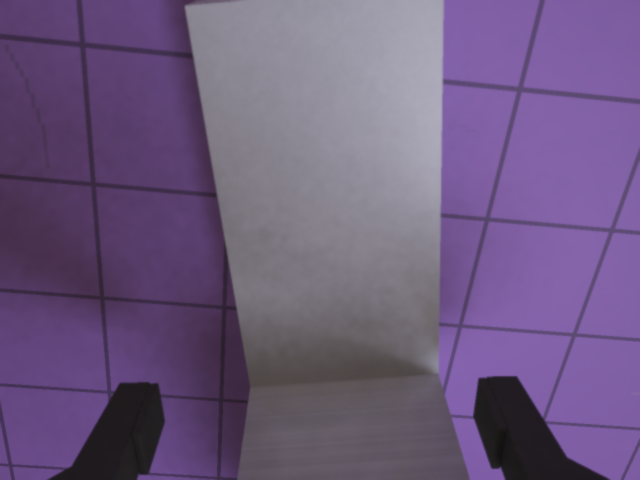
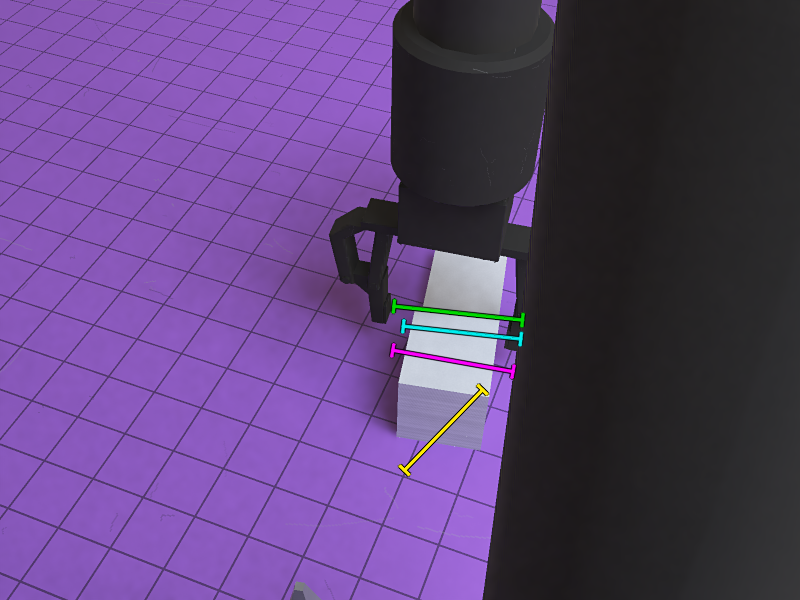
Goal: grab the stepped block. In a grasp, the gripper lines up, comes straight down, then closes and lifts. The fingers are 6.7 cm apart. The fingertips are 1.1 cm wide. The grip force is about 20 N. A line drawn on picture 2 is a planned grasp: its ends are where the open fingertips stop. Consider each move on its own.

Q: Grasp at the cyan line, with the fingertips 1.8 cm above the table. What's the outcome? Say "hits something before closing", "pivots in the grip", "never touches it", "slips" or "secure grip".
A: never touches it

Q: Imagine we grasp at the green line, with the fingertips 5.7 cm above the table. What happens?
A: The fingers miss it, and close on air.

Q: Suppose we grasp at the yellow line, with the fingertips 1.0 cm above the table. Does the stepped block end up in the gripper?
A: No
